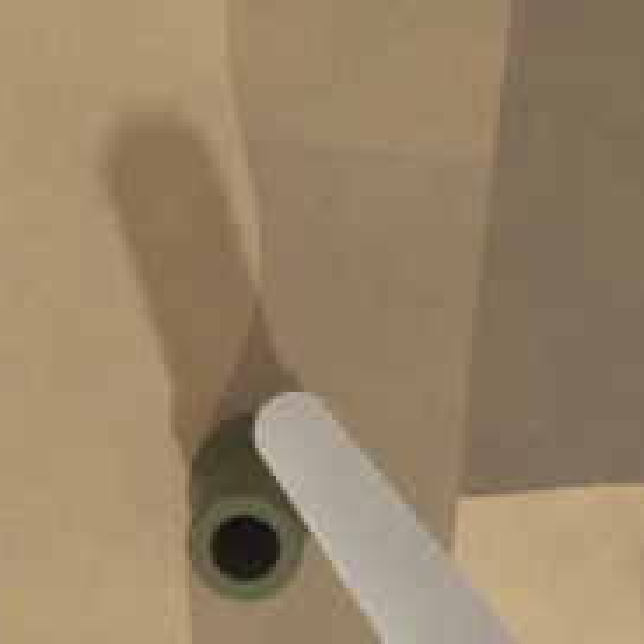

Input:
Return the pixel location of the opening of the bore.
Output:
[245, 548]
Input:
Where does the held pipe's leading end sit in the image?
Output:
[293, 430]
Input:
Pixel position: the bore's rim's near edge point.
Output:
[251, 515]
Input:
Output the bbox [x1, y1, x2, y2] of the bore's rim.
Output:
[210, 515, 280, 581]
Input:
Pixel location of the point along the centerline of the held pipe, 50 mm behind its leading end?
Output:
[419, 601]
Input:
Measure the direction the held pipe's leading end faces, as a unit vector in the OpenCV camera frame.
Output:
[-0.24, -0.35, 0.91]
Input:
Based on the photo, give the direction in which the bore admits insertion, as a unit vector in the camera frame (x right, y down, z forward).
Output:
[0.00, -0.38, 0.92]
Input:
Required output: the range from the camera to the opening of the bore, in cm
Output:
24.8 cm
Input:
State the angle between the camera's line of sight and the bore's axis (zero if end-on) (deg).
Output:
20 degrees
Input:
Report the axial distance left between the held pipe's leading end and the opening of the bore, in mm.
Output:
36.8 mm
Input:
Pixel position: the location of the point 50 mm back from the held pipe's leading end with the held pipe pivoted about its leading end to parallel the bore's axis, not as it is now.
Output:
[259, 621]
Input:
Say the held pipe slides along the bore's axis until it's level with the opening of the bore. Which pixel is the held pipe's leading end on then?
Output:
[310, 337]
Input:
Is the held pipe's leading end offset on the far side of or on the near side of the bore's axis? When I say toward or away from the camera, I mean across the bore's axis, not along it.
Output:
near side
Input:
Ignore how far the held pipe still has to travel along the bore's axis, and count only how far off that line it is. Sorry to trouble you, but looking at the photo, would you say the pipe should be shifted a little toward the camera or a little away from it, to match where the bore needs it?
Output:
away
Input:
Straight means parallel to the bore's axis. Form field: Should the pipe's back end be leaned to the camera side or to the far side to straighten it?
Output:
The back end should be leaned 4° to the far side.
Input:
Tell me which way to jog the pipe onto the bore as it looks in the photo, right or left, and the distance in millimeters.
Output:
Left, 2.5 millimeters
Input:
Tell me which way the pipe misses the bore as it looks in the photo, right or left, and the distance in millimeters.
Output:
Right, 2.5 millimeters
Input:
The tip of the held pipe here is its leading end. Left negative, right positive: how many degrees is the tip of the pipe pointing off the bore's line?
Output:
-13°
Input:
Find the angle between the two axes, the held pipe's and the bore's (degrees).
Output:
14 degrees
